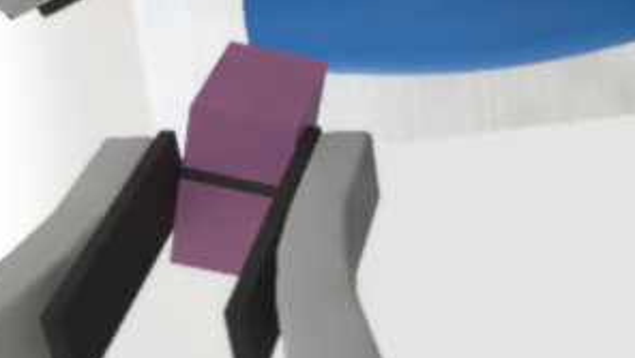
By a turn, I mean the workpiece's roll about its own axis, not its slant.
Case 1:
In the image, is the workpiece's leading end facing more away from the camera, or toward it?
away
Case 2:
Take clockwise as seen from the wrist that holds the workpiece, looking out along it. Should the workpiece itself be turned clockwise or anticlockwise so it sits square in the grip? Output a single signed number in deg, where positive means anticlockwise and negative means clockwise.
+17
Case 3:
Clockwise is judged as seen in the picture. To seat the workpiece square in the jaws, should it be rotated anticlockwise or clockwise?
anticlockwise
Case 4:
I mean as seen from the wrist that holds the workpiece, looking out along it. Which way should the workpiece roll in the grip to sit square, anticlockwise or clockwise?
anticlockwise
